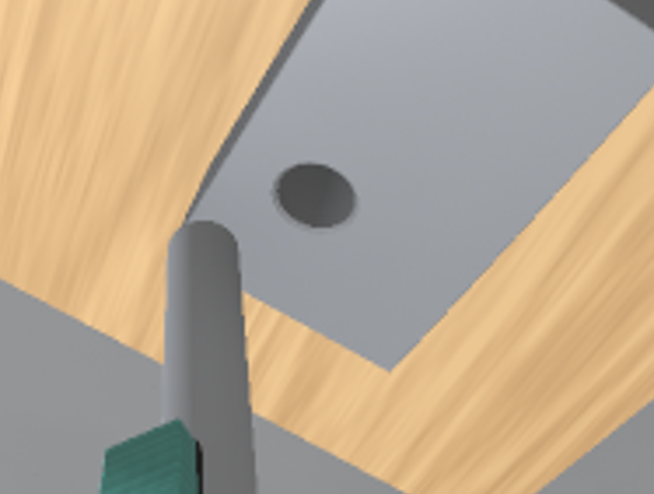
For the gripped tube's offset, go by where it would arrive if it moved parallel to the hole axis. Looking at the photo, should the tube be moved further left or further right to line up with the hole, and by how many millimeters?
Further right, 14.5 mm
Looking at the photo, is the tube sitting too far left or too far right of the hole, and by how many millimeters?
Too far left, 14.5 mm
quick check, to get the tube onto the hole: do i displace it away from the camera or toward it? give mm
toward the camera, 16.9 mm
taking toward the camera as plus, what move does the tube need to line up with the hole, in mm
+16.9 mm
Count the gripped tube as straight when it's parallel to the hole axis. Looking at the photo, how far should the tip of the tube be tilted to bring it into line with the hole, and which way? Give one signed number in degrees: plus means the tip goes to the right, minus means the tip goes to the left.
12°
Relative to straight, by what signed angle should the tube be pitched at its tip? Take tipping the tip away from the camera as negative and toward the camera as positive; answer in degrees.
+17°
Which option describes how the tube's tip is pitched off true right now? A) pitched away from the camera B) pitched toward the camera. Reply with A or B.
A
